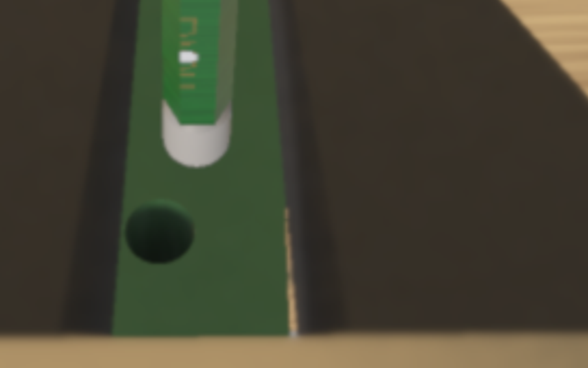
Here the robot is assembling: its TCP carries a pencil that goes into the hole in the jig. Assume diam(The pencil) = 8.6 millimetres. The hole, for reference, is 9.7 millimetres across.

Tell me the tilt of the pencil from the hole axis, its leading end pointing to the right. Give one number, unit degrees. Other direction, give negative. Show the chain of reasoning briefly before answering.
Leading end at (196, 139)
30 mm back along its center line: (199, 17)
If it were straight, that would be at (197, 5)
The difference has a component of 1.9 px to the right
At about 8.72 px/mm, that's 1.9 / 8.72 = 0.2 mm
Its rear end leans asin(0.2 / 30) = 0° that way
So: 0

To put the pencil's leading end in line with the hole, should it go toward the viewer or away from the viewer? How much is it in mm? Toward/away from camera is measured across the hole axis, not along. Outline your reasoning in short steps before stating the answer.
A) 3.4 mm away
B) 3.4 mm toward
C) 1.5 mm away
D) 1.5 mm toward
Leading end at (196, 139), hole at (159, 231)
Gap along the axis ≈ 18.5 mm
Pushed straight in, it lands at (196, 207)
Its miss has a component of 22.8 px away from the viewer
Scale that way ≈ 6.65 px/mm
Offset = 22.8 / 6.65 = 3.4 mm
So: B

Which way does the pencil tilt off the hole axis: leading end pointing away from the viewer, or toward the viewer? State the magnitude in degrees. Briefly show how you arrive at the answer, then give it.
If it were straight, the pencil would be seen about 30° from end-on
It's seen about 27° from end-on
Its rear end leans 30 - 27 = 3° toward the viewer, so its leading end points away from the viewer
So: away, 3 degrees

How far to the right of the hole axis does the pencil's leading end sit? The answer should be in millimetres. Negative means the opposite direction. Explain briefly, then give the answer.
Leading end at (196, 139), hole at (159, 231)
Gap along the axis ≈ 18.5 mm
Pushed straight in, it lands at (196, 207)
Its miss has a component of 36.4 px to the right
Scale that way ≈ 7.25 px/mm
Offset = 36.4 / 7.25 = 5.0 mm
So: 5.0

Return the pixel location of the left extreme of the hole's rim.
(124, 232)

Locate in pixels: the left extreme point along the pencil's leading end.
(171, 139)

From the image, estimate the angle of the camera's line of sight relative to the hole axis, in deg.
27 degrees
